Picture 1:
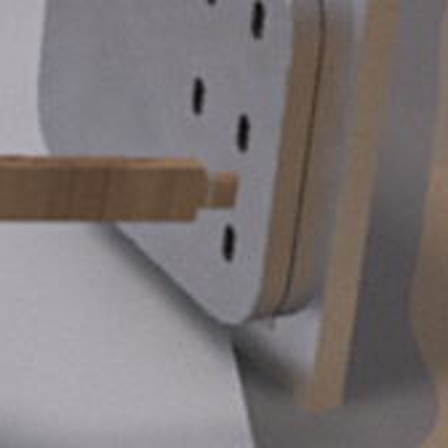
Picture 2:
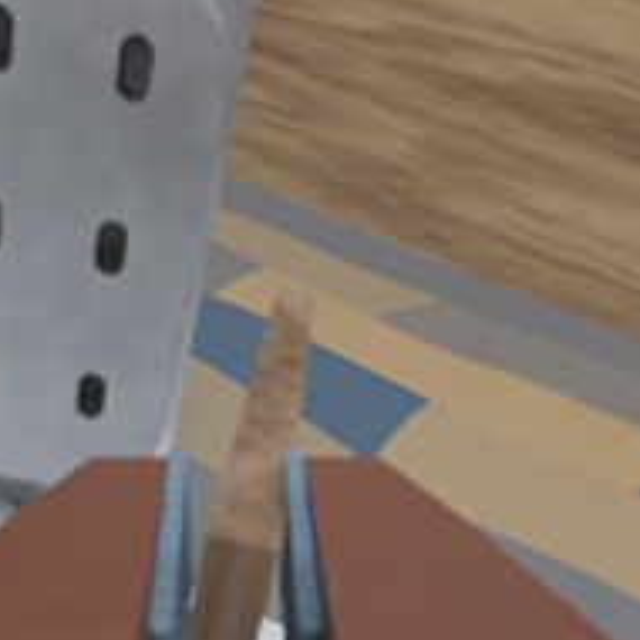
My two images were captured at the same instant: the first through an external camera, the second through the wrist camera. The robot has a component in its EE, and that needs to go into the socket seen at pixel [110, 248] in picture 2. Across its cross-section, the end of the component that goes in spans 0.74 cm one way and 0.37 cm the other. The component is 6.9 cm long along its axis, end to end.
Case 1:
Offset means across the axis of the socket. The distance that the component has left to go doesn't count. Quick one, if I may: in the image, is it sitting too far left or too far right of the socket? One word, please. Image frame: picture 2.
right
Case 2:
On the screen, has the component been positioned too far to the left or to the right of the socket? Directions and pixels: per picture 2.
It has been positioned too far to the right.
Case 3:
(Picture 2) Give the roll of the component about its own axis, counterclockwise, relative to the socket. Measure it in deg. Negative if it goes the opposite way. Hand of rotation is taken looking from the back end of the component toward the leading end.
+1
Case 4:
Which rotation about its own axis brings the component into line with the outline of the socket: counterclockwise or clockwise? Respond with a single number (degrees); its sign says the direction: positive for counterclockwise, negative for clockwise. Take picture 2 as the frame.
-1
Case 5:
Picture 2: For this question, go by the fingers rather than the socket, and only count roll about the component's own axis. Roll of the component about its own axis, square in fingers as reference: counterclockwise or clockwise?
Clockwise
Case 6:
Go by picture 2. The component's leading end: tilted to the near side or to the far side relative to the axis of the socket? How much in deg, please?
5° to the far side
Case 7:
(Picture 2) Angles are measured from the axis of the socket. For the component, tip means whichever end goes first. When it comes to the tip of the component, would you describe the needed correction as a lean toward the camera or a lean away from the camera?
Toward
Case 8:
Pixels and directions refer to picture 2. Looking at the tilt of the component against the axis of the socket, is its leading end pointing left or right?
Right
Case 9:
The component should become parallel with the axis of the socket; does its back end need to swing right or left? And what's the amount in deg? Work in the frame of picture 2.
7° right
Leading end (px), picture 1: (233, 190)
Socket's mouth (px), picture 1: (243, 133)
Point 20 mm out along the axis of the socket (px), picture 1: (154, 145)
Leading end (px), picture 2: (291, 315)
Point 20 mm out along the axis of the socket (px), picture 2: (92, 300)
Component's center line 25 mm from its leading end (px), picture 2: (277, 381)
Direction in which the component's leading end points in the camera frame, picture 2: [0.11, -0.46, 0.88]
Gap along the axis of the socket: 1.76 cm
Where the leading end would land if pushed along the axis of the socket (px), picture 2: (285, 269)
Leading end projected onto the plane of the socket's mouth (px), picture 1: (313, 179)
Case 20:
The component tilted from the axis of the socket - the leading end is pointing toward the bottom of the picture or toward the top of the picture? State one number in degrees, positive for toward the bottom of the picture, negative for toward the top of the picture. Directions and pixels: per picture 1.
+8
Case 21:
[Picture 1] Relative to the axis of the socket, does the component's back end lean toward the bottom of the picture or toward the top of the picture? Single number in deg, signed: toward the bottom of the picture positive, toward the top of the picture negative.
-8
